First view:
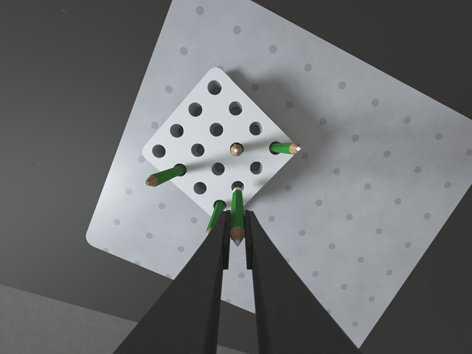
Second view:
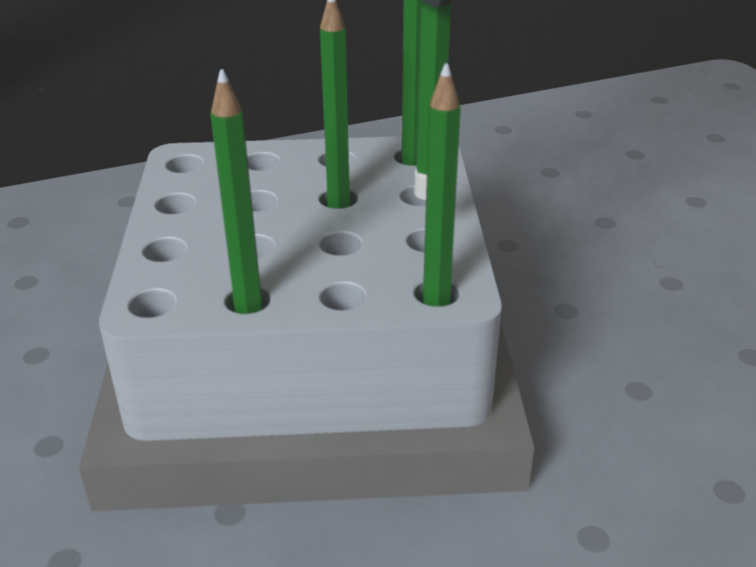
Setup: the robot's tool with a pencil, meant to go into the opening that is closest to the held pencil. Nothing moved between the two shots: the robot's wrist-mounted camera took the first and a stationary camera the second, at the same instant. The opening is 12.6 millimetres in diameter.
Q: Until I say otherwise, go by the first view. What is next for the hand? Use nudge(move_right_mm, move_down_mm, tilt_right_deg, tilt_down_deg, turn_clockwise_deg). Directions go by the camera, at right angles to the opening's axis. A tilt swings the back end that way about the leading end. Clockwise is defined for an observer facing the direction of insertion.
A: nudge(0.4, -0.2, 0, 0, 0)
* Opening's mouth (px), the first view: (237, 187)
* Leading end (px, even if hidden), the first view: (237, 191)
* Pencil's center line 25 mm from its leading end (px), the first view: (237, 199)
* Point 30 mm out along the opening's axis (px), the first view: (238, 195)
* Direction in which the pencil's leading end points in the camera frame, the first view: [0.00, -0.16, 0.99]
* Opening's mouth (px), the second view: (427, 239)
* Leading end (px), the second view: (428, 195)
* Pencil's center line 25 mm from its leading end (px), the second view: (431, 117)
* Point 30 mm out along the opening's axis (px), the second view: (430, 151)
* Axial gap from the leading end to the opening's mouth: 15.8 mm
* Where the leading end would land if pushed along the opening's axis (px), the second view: (426, 240)
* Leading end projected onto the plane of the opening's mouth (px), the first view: (237, 187)
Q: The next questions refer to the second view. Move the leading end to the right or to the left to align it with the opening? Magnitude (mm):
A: 0.1 mm right
